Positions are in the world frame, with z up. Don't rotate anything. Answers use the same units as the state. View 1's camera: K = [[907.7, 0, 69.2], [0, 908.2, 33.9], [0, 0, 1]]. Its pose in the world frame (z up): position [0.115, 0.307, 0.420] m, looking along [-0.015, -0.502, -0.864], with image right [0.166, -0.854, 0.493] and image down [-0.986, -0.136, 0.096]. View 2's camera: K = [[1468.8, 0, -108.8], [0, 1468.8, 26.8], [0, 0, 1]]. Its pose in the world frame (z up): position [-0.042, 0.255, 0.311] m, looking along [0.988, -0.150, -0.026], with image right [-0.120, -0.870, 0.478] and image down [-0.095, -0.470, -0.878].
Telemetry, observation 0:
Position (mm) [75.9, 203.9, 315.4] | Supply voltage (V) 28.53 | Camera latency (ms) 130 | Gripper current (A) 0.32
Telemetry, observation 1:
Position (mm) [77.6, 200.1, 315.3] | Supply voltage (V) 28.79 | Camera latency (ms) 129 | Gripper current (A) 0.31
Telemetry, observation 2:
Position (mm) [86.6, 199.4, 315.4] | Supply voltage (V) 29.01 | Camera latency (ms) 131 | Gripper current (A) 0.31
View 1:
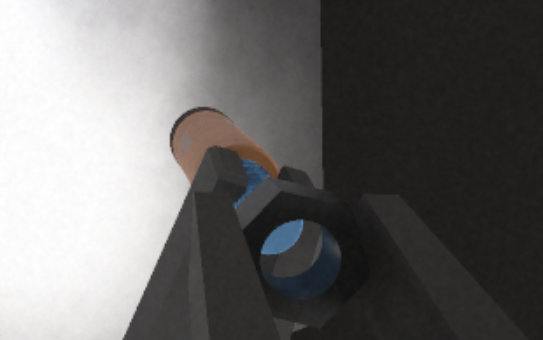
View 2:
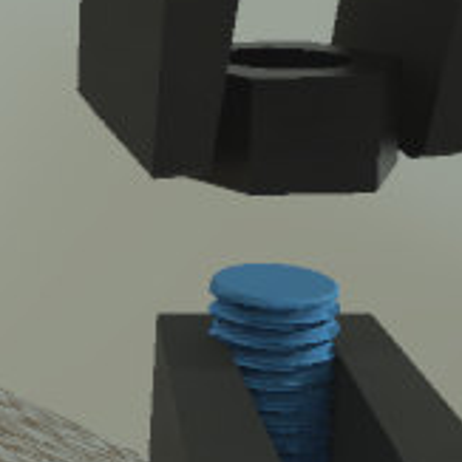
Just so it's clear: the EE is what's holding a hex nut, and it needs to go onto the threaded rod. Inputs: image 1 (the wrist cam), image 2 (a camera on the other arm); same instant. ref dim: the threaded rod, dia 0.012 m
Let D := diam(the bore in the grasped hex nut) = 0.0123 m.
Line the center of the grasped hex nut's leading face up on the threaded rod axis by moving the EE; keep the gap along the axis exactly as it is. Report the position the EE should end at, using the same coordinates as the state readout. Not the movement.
[86.6, 199.4, 315.4]
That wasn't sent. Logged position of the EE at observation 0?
[75.9, 203.9, 315.4]
